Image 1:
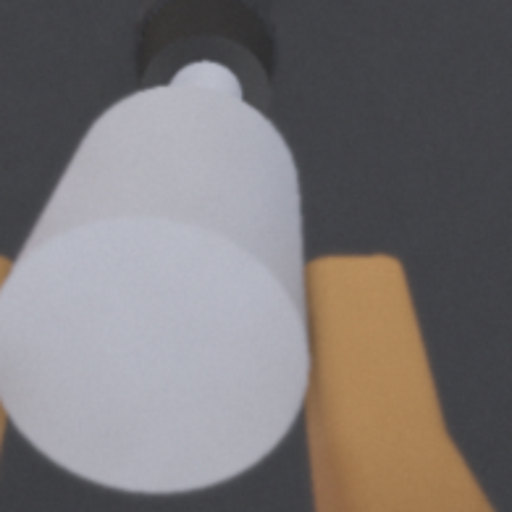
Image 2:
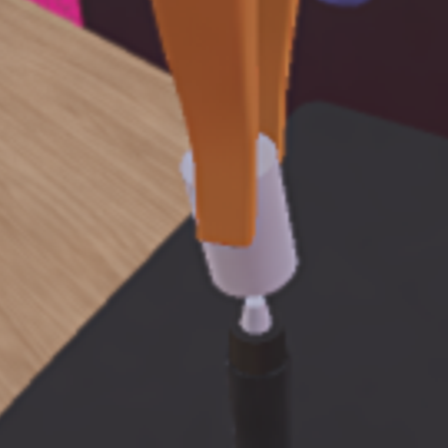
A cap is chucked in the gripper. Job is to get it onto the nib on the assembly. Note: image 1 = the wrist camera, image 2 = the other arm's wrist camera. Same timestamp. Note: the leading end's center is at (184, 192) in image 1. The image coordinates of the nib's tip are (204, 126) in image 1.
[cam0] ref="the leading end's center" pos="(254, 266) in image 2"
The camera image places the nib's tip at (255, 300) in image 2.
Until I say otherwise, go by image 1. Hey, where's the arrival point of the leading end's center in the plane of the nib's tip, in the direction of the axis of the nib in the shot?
(187, 130)
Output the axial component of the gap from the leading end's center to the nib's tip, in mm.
12 mm
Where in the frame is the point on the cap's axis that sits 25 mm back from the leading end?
(153, 330)
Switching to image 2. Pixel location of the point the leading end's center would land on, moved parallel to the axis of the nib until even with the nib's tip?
(255, 306)
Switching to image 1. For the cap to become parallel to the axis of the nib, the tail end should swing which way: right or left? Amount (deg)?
Right, 3.3°
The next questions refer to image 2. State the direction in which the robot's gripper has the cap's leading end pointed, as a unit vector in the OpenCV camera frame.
[0.11, 0.69, 0.71]
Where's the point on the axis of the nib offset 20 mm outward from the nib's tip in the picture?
(252, 234)
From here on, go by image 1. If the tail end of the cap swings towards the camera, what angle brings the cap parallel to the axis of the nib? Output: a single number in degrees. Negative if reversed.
-7.7
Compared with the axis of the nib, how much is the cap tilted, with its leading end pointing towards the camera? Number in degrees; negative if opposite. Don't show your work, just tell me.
-7.7
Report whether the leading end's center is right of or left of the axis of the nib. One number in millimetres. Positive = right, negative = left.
-2
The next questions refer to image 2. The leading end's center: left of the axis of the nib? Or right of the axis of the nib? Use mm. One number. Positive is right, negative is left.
0
